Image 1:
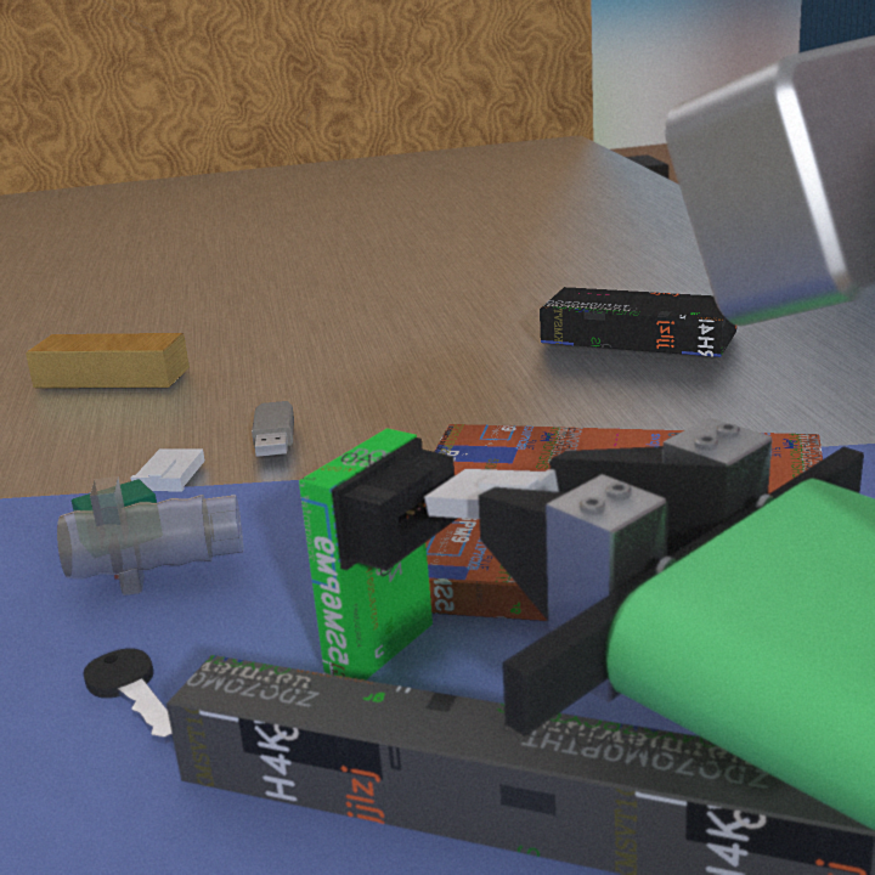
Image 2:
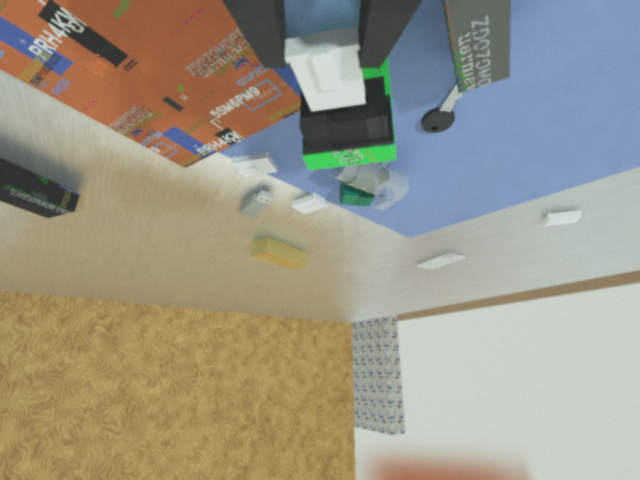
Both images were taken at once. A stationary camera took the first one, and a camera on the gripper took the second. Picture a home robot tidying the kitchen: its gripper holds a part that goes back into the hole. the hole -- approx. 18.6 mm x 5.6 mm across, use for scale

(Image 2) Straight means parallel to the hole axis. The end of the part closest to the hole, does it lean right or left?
It leans right.

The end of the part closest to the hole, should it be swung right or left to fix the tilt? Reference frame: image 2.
It should be swung left.

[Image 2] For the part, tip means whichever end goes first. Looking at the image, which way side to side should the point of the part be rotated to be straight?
Left

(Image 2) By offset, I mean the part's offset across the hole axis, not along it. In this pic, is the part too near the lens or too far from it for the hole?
Too near

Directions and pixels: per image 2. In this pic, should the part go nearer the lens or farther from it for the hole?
Farther

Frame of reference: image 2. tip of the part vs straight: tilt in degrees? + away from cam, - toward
+10°

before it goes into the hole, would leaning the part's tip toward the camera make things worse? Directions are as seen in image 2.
no
